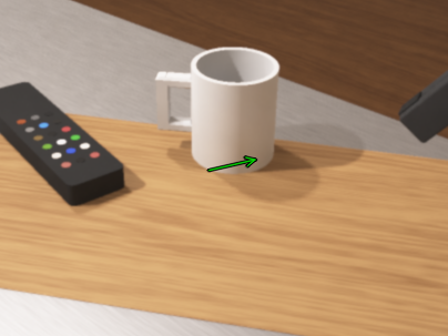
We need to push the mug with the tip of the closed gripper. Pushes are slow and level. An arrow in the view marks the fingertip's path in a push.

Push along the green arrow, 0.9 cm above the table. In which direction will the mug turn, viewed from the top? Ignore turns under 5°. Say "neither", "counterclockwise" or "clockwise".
counterclockwise
